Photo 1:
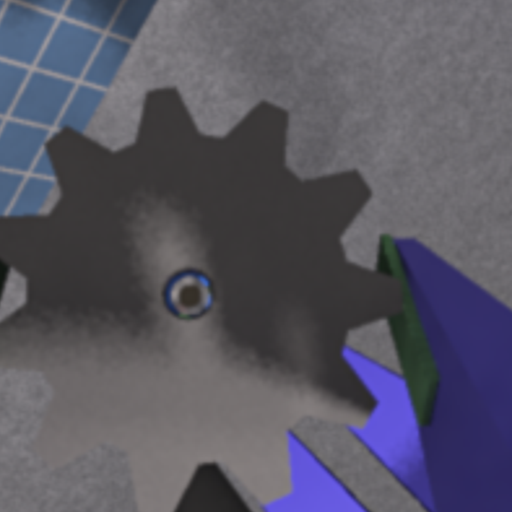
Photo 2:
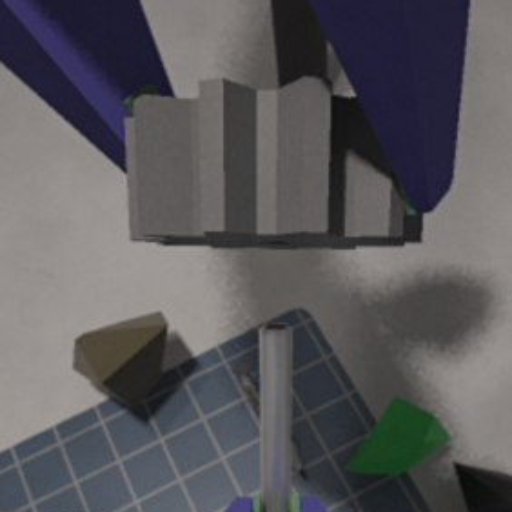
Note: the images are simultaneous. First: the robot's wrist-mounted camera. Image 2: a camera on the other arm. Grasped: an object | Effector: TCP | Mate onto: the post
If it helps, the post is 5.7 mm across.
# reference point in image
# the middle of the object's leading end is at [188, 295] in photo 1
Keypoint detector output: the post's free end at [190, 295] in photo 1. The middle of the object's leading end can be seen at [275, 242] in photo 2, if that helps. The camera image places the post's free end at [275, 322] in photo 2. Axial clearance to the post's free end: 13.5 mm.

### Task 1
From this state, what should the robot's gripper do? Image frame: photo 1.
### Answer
It's lined up and straight, so slide it straight on.
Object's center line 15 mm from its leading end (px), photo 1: [188, 293]
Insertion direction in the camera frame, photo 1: [0.03, 0.17, 0.98]
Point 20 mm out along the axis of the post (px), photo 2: [275, 202]
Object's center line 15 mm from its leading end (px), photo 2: [276, 148]
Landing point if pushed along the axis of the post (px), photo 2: [275, 322]
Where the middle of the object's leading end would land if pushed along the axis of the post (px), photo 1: [190, 296]
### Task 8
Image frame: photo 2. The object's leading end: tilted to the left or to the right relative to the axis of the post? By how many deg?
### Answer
Left, 1°
